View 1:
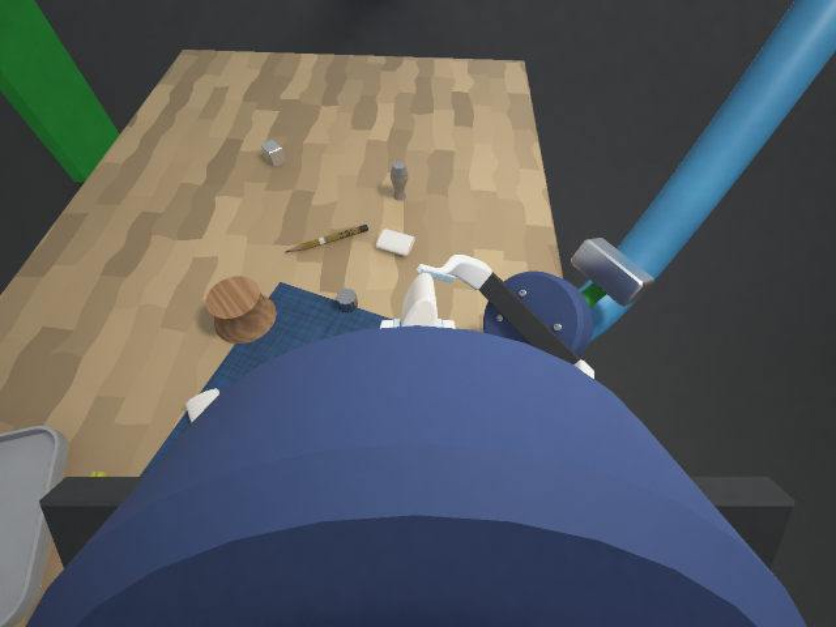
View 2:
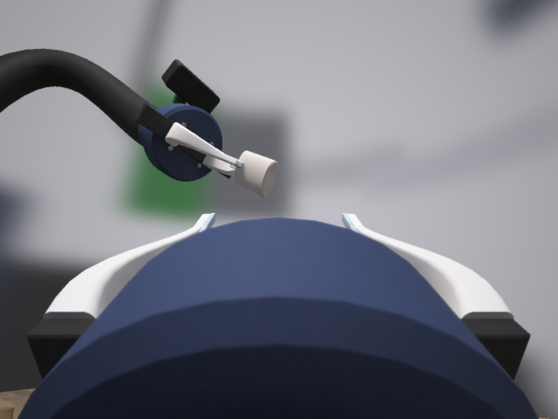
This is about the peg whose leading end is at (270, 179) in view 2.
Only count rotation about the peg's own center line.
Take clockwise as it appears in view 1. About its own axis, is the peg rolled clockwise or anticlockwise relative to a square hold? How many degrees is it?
Clockwise, 16°

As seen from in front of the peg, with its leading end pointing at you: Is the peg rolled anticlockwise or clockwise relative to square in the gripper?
Anticlockwise

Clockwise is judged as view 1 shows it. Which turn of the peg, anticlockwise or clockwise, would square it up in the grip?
Anticlockwise

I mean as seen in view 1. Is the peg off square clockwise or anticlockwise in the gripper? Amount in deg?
Clockwise, 16°
